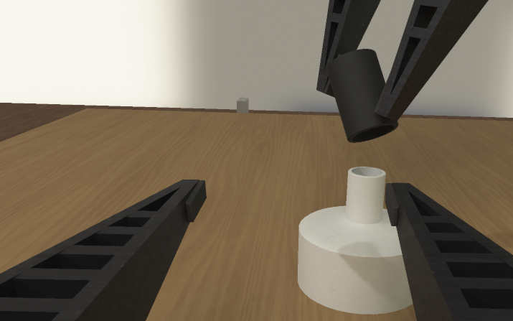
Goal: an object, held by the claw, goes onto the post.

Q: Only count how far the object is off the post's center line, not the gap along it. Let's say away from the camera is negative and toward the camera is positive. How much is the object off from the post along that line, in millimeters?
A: +5.7 mm

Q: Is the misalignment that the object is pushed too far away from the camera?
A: No
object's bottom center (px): (373, 133)
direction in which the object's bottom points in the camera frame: [0.27, 0.95, -0.14]
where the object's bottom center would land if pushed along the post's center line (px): (369, 176)
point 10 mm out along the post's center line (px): (369, 144)
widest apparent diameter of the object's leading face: 53 px
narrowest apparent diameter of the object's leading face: 12 px
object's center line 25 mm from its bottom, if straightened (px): (378, 56)

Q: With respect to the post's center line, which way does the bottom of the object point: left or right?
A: right
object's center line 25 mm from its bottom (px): (352, 65)
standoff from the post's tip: 14.9 mm
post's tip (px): (367, 171)

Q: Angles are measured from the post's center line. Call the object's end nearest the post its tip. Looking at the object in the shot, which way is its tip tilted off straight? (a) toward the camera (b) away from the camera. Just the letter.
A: a

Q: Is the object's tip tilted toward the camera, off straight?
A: Yes.
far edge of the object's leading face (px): (376, 138)
